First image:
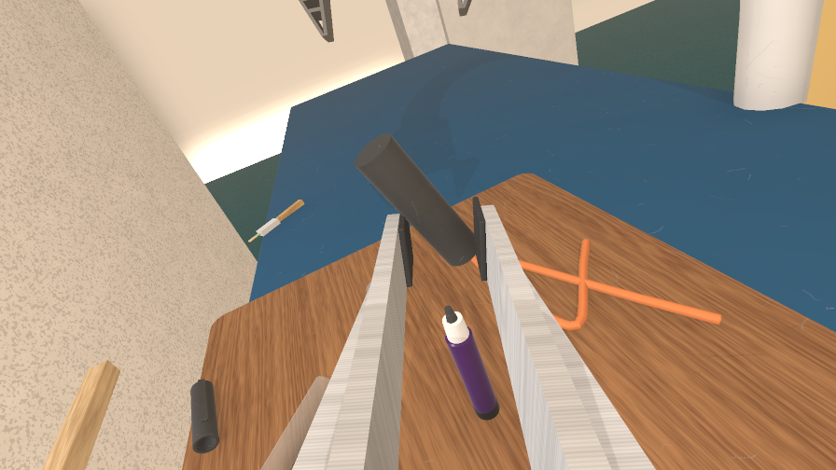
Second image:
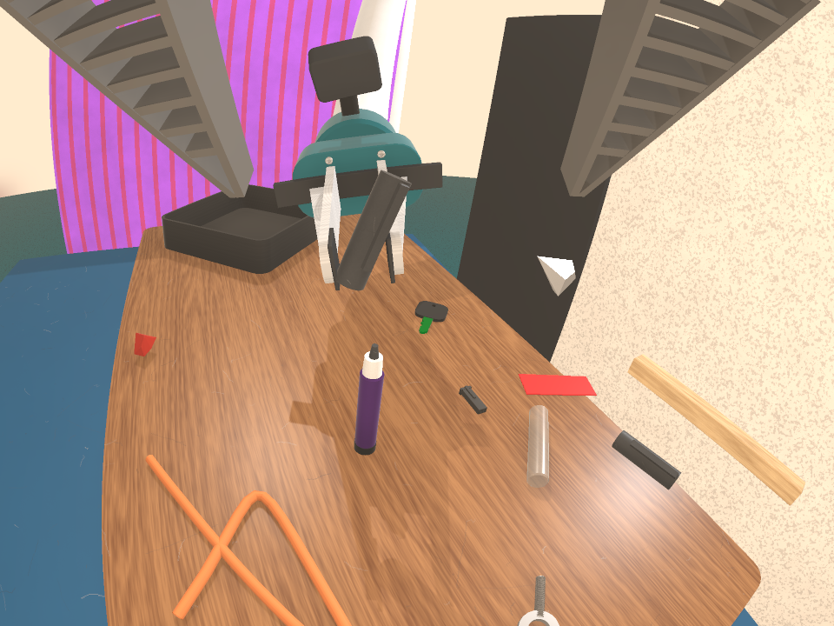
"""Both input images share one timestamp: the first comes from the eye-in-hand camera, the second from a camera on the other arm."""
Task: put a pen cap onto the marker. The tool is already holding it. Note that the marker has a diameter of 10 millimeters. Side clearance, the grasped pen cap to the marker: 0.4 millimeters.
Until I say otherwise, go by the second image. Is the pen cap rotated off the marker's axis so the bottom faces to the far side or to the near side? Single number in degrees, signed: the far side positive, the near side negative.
-8
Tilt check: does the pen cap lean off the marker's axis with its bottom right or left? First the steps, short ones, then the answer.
Bottom at [349, 283]
50 mm back along its center line: [395, 179]
If it were straight, that would be at [359, 172]
The difference has a component of 36.5 px right
At about 2.45 px/mm, that's 36.5 / 2.45 = 14.9 mm
Its top leans asin(14.9 / 50) = 17° that way, so its bottom points left
Final answer: left
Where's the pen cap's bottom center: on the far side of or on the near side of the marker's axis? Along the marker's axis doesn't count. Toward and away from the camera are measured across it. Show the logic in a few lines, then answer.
The second image: bottom at [349, 283], marker at [375, 345]
The first image: bottom at [463, 250], marker at [447, 308]
Let g be the gap along the axis, d the offset away from the second image's camera, and s the offset to the right in the second image
s ≈ -14.4 mm
In the second image it looks 26.2 mm out along the axis: 0.81 g + 0.58 d + 0.03 s = 26.2
In the first image it looks 17.1 mm out along the axis: 0.74 g - 0.65 d + 0.18 s = 17.1
Solving: g = 30.1 mm, d = 3.9 mm
Final answer: far side
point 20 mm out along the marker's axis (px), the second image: [379, 309]
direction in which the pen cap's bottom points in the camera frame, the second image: [-0.42, 0.85, 0.33]
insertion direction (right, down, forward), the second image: [-0.14, 0.85, 0.51]
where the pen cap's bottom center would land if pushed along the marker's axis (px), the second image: [345, 338]
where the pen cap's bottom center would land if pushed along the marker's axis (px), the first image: [482, 308]
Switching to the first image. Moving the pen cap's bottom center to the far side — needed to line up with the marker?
yes
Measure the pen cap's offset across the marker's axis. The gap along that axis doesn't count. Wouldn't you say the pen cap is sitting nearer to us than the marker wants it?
Yes
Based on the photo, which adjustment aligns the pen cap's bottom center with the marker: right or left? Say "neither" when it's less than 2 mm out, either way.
left
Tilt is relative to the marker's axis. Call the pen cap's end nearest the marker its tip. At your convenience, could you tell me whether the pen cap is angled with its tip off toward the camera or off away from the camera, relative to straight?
Away
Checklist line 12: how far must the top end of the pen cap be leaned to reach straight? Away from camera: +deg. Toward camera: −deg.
4°
